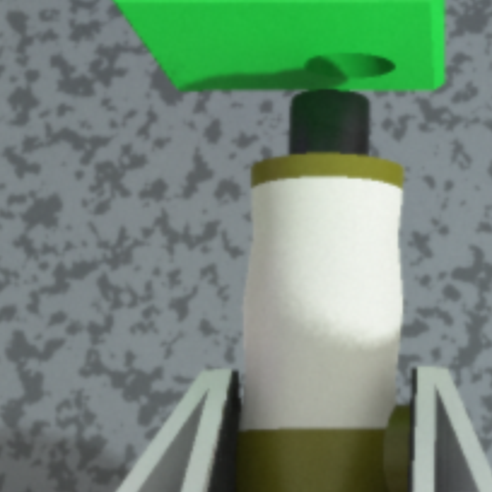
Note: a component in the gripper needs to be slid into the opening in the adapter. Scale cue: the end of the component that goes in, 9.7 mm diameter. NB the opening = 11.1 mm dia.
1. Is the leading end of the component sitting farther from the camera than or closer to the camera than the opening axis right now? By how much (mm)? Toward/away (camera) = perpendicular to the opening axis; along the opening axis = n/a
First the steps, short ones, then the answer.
Leading end at (330, 99), opening at (349, 66)
Gap along the axis ≈ 3.4 mm
Pushed straight in, it lands at (331, 72)
Its miss has a component of 6.7 px farther from the camera
Scale that way ≈ 2.26 px/mm
Offset = 6.7 / 2.26 = 3.0 mm
Answer: Farther, 3.0 mm
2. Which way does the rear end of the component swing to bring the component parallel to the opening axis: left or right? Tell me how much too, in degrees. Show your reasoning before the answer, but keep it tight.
Leading end at (330, 99)
30 mm back along its center line: (321, 359)
If it were straight, that would be at (321, 359)
The difference has a component of 0.0 px right
At about 8.91 px/mm, that's 0.0 / 8.91 = 0.0 mm
Its rear end leans asin(0.0 / 30) = 0° that way
Answer: 0°
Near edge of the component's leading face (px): (330, 89)
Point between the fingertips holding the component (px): (327, 421)
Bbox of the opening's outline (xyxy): [303, 52, 395, 78]
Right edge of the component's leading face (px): (368, 99)
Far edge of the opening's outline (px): (348, 78)
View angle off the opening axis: 74°
